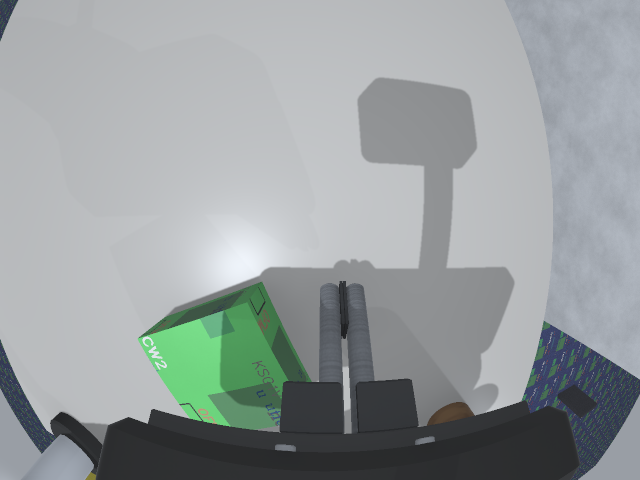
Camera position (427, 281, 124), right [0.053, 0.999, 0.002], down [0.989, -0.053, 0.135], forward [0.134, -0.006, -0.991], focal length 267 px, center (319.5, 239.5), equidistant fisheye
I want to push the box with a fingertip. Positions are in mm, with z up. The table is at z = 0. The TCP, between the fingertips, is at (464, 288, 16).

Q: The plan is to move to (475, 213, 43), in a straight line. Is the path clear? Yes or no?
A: No
